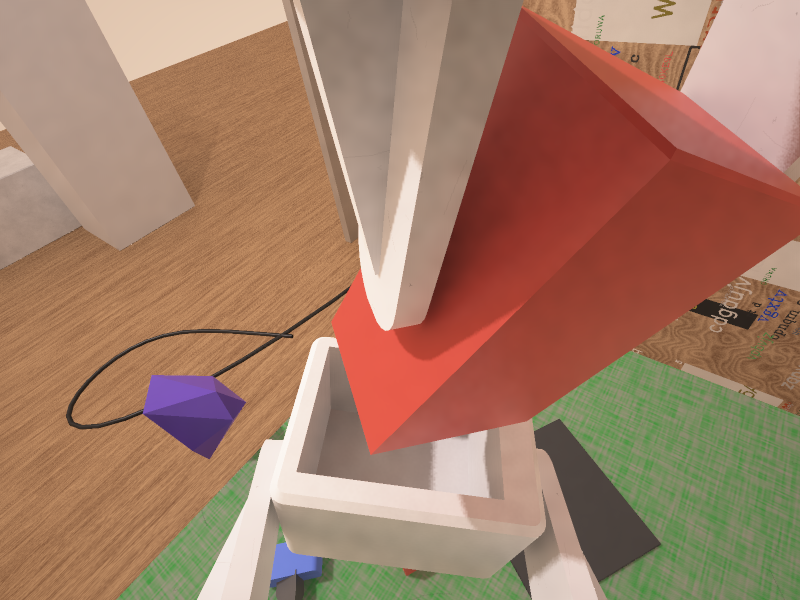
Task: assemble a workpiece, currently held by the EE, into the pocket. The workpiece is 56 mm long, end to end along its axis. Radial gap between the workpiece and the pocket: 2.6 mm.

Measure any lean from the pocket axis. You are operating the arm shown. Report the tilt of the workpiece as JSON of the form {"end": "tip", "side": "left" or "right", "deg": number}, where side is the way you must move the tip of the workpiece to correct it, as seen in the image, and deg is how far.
{"end": "tip", "side": "right", "deg": 19}
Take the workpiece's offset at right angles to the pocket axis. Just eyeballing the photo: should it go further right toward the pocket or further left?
It should go further left.
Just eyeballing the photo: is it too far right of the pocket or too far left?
It's too far right.
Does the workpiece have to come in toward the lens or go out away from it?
in
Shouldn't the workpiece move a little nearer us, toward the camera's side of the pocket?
Yes
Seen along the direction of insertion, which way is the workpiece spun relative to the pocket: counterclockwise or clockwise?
It's spun counterclockwise.
